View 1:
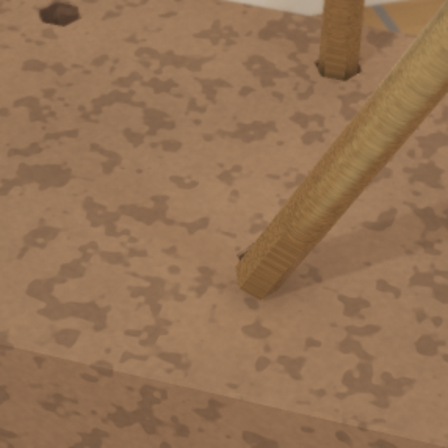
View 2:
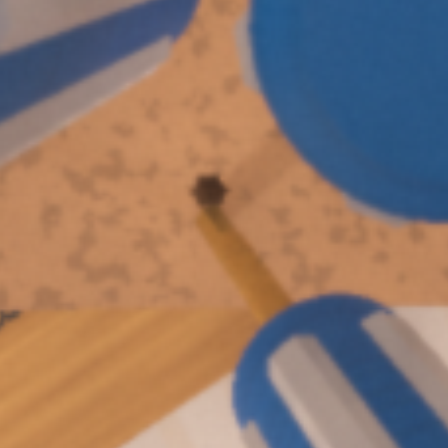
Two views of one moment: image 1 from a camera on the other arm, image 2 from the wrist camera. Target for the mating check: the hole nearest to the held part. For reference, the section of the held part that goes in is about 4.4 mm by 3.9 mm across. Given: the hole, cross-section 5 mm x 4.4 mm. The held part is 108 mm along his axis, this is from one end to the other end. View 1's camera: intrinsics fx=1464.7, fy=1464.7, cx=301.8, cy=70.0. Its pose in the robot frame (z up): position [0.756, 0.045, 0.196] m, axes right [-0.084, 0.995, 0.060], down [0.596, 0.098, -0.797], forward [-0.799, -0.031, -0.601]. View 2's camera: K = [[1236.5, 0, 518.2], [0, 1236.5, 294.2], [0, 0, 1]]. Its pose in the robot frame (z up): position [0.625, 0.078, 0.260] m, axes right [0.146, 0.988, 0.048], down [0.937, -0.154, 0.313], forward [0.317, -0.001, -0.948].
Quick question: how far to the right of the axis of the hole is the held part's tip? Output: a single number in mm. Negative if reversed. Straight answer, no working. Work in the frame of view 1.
-0.8

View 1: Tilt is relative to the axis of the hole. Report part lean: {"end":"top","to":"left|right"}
{"end":"top","to":"right"}

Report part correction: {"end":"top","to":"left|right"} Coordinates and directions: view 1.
{"end":"top","to":"left"}

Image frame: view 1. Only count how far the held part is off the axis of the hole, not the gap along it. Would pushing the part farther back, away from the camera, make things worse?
No

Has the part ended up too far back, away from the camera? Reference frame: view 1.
No

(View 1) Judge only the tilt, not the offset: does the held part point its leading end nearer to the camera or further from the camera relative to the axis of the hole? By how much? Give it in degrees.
further, 12°
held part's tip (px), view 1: [255, 279]
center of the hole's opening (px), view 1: [264, 260]
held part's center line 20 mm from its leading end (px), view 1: [352, 161]
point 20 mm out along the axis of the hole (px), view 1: [275, 91]
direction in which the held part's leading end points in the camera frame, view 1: [-0.42, 0.58, 0.70]
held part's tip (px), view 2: [210, 219]
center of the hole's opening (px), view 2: [209, 191]
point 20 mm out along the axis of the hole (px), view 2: [177, 231]
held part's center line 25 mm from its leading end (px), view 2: [263, 293]
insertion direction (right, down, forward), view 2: [-0.05, -0.31, 0.95]
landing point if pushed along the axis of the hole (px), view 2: [211, 217]
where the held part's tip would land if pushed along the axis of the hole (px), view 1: [254, 287]

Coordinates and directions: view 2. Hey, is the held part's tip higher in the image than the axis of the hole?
no

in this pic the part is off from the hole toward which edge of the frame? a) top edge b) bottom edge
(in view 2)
b

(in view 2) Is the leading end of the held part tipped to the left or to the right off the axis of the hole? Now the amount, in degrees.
left, 24°
